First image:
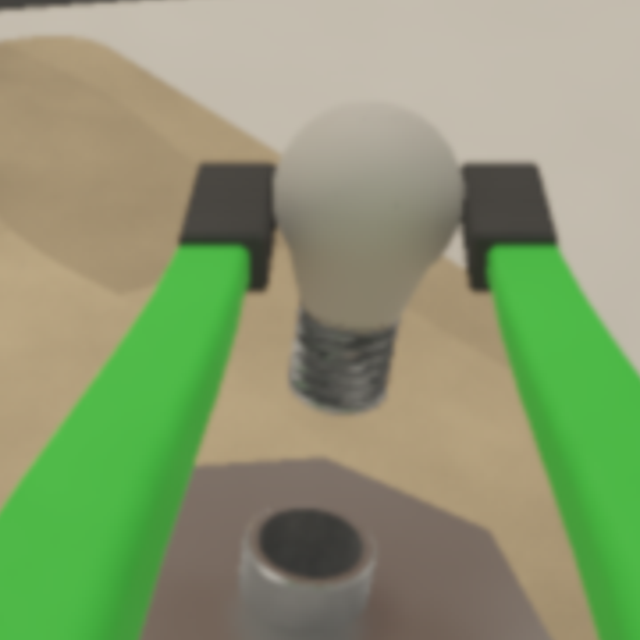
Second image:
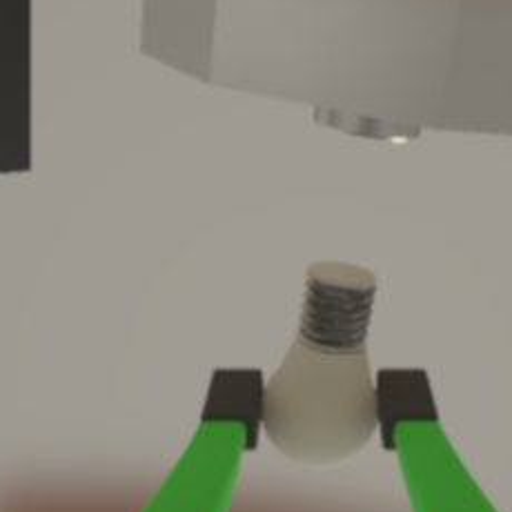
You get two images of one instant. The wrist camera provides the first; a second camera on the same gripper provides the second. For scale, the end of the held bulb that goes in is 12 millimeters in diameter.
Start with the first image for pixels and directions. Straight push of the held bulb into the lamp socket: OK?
Yes. It's lined up and straight, so slide it straight in.

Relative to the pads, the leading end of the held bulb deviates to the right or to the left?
Left
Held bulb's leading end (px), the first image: [336, 389]
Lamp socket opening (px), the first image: [311, 542]
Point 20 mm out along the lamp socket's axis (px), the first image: [333, 407]
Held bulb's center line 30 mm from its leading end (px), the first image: [375, 154]
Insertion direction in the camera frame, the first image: [-0.15, 0.89, 0.43]
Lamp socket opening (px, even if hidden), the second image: [366, 129]
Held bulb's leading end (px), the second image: [342, 272]
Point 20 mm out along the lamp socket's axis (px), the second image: [345, 257]
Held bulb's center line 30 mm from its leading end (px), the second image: [315, 433]
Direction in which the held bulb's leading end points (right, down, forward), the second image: [0.15, -0.89, -0.43]
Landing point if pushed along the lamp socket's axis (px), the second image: [366, 129]
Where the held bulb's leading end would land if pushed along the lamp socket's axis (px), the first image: [311, 542]
